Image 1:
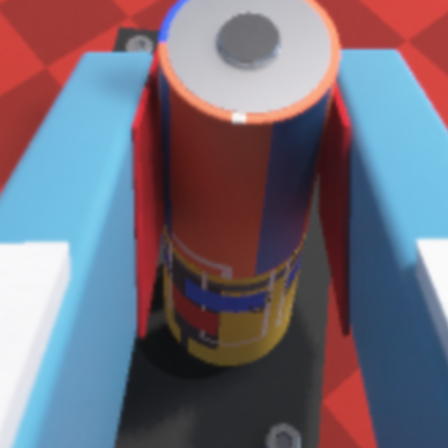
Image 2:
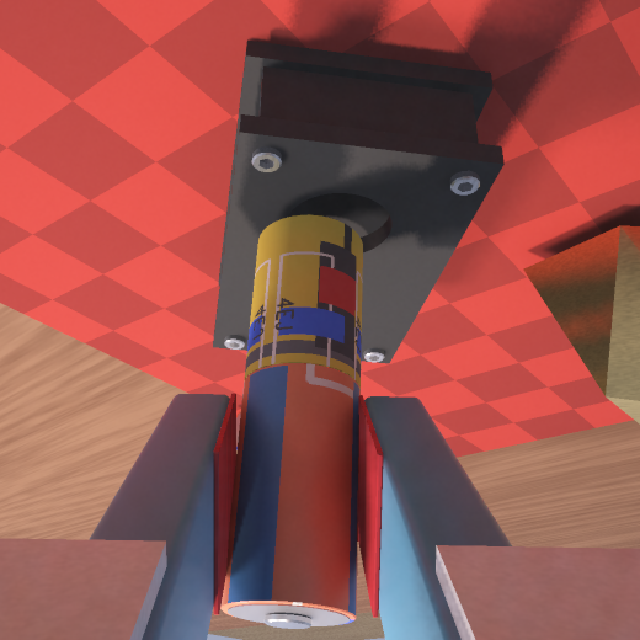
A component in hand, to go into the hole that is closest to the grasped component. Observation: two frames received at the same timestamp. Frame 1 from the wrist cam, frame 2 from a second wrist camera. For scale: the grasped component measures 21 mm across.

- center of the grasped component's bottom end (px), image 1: (228, 301)
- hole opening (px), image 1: (194, 313)
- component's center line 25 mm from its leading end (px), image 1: (233, 229)
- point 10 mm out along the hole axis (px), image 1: (193, 288)
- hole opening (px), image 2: (338, 226)
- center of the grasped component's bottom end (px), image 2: (310, 245)
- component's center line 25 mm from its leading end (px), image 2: (303, 356)
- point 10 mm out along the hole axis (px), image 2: (338, 267)
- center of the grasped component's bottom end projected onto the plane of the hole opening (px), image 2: (310, 226)
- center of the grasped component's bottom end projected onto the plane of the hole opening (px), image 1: (228, 313)
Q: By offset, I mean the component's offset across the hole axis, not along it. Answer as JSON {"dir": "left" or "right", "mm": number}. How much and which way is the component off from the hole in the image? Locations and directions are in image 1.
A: {"dir": "right", "mm": 6}
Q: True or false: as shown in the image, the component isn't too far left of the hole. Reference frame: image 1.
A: True
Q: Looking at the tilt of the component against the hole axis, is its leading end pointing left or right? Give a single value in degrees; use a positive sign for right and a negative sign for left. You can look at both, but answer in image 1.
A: -2
